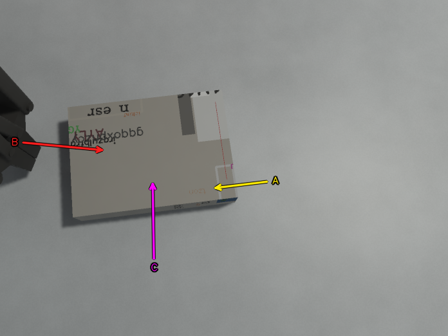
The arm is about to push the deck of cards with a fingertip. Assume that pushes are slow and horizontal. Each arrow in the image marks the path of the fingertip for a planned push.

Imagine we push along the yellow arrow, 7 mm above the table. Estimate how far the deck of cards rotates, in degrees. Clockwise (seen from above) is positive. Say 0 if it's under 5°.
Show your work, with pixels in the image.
The push goes from (266, 181) to (215, 187).
In the image, it goes mostly left.
The center of mass is at (151, 155).
The push's line passes below the center of mass.
Pushing left, below the center of mass, turns it clockwise.
Answer: 13
